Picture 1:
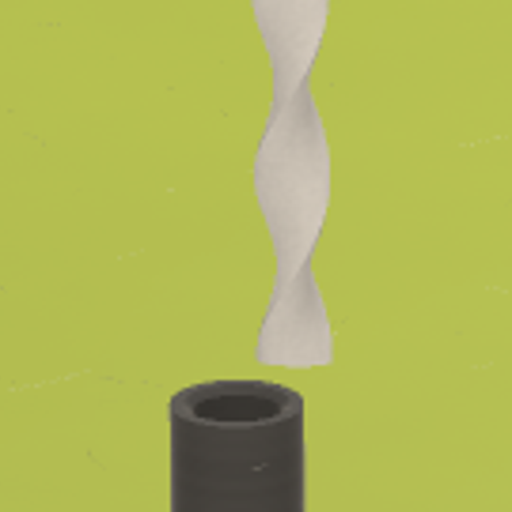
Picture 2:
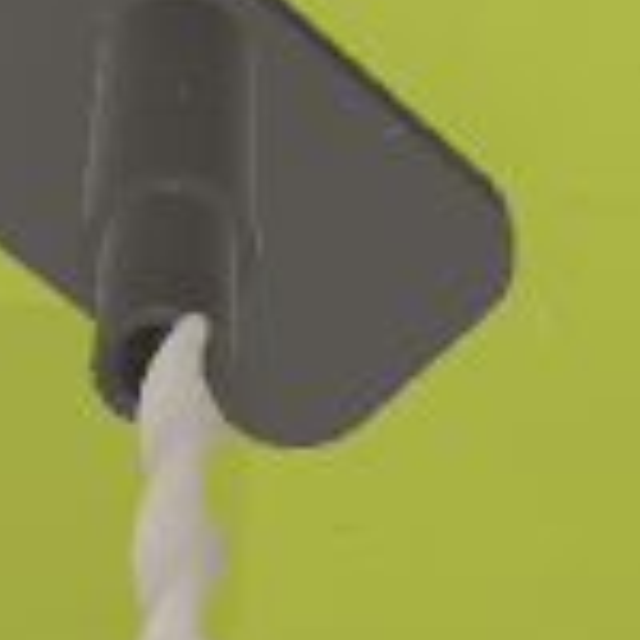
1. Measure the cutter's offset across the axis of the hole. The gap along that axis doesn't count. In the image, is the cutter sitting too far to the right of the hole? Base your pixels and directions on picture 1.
Yes
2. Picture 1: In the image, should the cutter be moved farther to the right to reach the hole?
No
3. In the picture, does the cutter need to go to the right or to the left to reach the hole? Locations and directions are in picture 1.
It needs to go to the left.
